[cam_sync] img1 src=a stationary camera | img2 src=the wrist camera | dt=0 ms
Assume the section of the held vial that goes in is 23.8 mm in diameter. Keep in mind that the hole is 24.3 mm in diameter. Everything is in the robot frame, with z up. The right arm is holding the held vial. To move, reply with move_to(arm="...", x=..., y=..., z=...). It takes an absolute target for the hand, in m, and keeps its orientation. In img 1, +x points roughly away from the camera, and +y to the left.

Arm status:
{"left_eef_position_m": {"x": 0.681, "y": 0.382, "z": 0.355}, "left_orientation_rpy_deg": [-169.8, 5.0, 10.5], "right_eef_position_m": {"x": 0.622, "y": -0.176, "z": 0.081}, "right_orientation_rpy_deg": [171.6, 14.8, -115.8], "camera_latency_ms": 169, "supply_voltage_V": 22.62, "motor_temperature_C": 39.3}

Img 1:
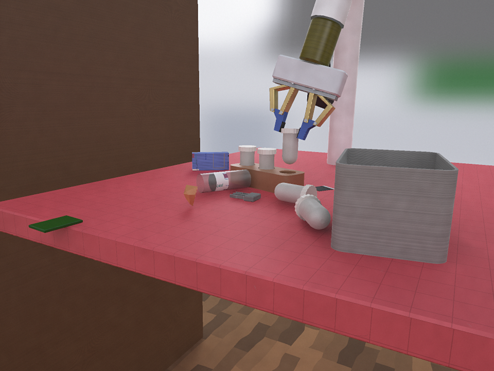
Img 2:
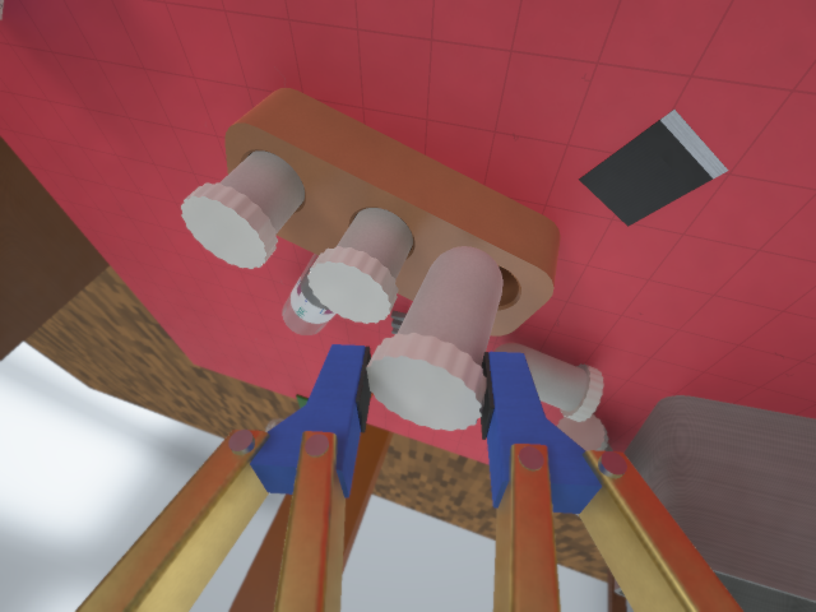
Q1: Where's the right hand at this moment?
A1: {"x": 0.622, "y": -0.176, "z": 0.081}

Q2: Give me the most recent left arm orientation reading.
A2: [-169.8, 5.0, 10.5]
